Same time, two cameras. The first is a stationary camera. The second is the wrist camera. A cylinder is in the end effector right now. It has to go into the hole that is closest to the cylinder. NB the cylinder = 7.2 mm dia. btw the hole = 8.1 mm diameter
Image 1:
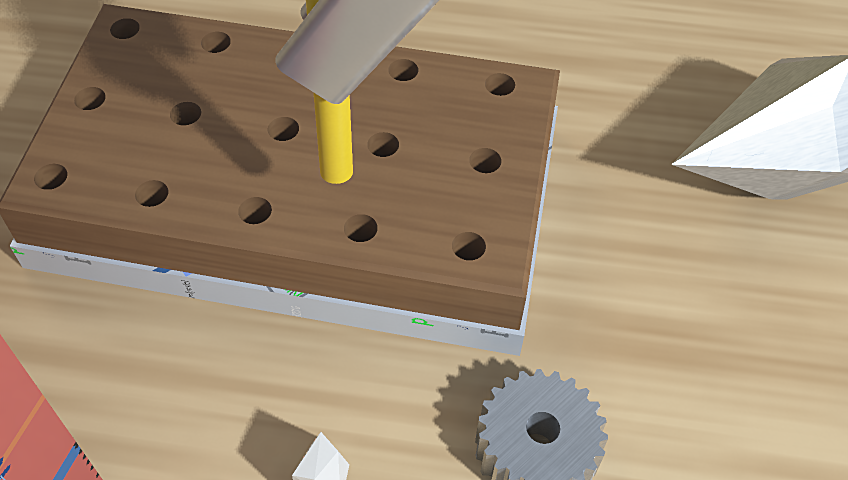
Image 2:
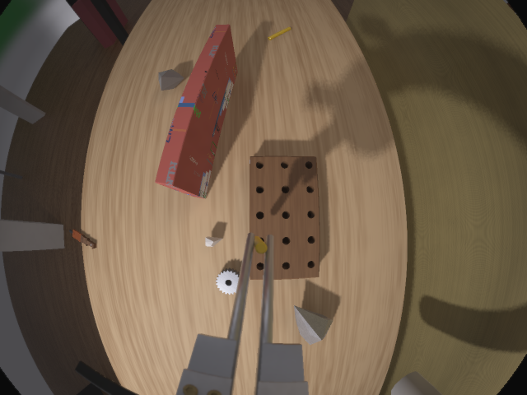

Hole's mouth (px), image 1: (360, 228)
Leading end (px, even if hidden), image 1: (336, 174)
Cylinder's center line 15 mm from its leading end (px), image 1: (333, 125)
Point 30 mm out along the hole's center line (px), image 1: (356, 149)
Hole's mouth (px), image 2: (260, 241)
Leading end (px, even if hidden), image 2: (256, 239)
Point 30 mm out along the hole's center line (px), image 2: (259, 245)
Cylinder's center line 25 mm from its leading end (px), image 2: (258, 242)
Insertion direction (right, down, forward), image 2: [0.02, 0.15, 0.99]
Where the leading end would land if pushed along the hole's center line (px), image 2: (257, 237)
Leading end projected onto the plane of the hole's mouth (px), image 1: (342, 235)
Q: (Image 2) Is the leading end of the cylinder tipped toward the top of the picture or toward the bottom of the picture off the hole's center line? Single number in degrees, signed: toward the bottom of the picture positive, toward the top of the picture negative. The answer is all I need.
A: 0.6
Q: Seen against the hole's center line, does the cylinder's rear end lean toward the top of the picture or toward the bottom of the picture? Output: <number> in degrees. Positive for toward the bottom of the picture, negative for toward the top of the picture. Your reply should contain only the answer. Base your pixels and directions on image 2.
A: -0.6
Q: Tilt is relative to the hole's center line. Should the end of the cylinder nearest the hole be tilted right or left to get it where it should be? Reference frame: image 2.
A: right
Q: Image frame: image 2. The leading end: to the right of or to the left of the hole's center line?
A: Left
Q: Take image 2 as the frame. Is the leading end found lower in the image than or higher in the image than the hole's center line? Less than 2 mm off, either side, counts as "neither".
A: Higher
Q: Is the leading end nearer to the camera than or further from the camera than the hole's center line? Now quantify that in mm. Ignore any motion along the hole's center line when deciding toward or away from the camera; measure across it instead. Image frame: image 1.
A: 1.8 mm nearer
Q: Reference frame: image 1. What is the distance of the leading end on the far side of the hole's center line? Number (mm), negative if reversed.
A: -1.8
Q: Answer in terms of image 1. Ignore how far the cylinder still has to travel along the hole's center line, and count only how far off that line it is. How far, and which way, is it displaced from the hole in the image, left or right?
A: 4.6 mm left
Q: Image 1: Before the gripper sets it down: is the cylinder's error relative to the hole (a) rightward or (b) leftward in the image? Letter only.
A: b
